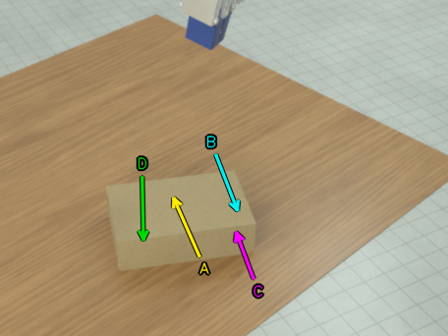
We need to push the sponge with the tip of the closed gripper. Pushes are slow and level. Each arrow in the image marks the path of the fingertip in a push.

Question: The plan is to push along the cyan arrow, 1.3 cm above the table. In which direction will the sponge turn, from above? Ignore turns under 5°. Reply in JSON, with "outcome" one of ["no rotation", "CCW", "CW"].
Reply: {"outcome": "CW"}
